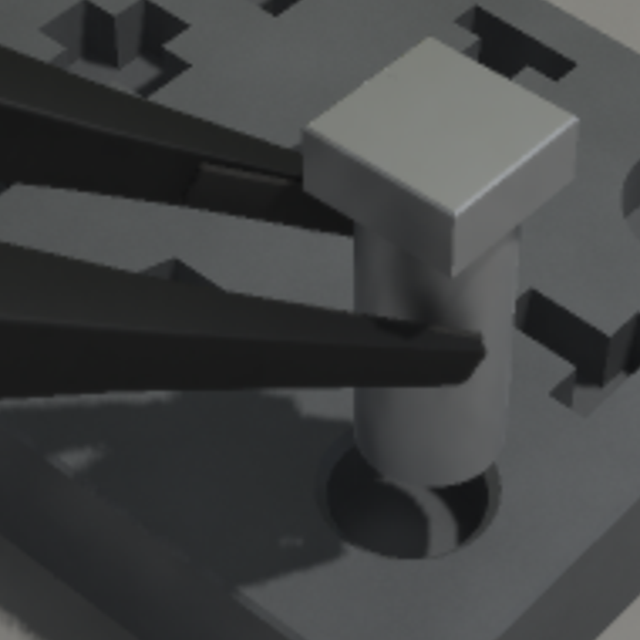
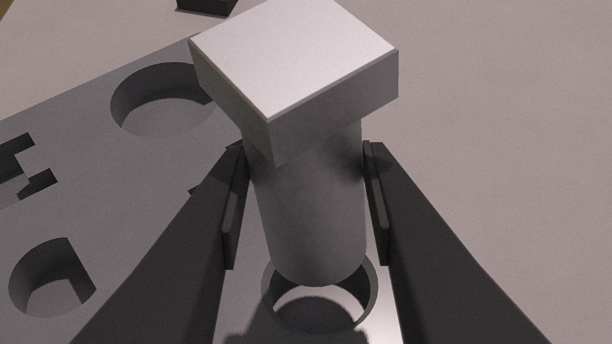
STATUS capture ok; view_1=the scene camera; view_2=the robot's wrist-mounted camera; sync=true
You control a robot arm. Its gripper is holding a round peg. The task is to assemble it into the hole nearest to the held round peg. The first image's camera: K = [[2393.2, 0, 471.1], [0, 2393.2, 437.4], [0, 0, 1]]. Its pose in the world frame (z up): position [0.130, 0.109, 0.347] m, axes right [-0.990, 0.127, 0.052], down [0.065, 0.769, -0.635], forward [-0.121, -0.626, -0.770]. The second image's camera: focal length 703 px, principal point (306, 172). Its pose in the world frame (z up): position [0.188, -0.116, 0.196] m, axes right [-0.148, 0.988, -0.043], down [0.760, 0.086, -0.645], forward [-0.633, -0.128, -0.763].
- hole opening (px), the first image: (407, 486)
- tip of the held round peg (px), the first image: (429, 429)
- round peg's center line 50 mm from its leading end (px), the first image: (438, 199)
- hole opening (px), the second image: (319, 284)
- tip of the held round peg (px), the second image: (317, 244)
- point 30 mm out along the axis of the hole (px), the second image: (315, 216)
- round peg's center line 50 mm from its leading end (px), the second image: (297, 102)
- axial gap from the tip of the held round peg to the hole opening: 13.9 mm
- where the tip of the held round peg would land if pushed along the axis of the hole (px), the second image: (319, 274)
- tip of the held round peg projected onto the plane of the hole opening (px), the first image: (426, 482)
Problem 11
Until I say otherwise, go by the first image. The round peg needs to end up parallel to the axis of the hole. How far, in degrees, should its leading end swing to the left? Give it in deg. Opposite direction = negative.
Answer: +1
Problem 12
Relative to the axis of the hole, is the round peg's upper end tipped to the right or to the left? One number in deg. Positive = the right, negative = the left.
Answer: -1
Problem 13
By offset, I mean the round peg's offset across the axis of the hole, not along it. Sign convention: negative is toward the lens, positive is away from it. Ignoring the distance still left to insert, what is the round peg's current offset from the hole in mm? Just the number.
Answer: 1.0
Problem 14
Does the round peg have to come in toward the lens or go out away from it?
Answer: in
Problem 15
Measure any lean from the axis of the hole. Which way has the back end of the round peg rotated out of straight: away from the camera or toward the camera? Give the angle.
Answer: Away from the camera, 3°
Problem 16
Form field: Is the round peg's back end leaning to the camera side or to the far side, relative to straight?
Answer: The back end leans 3° to the far side.
